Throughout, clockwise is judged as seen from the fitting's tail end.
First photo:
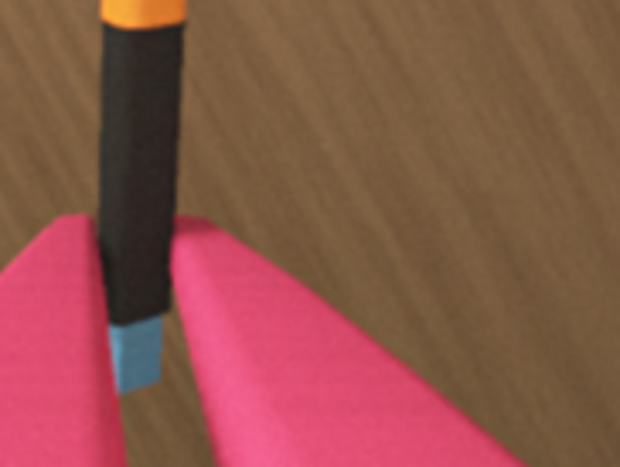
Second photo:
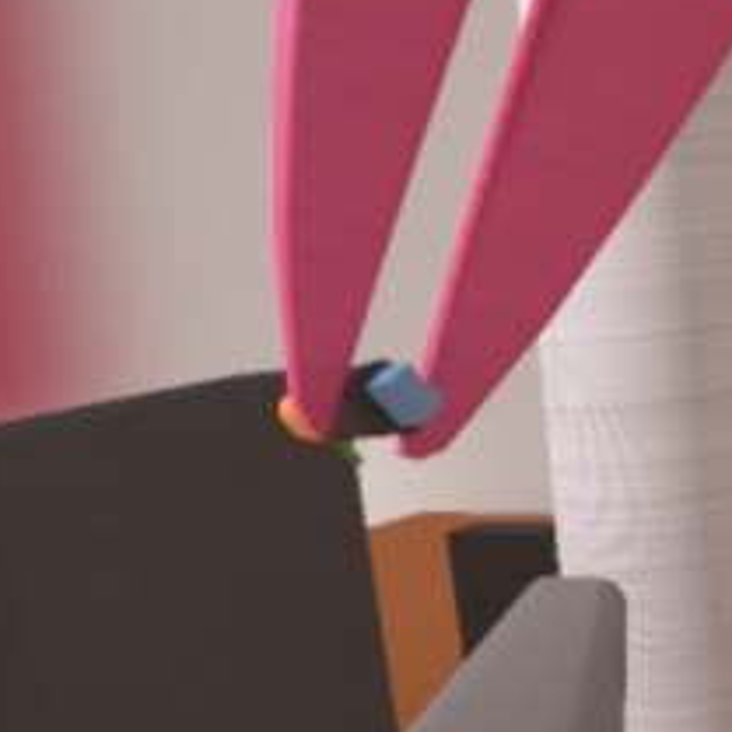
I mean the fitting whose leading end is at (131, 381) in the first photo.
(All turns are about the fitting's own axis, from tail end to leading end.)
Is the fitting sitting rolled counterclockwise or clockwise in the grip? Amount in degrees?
Counterclockwise, 30 degrees

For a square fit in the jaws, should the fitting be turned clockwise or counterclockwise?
Clockwise
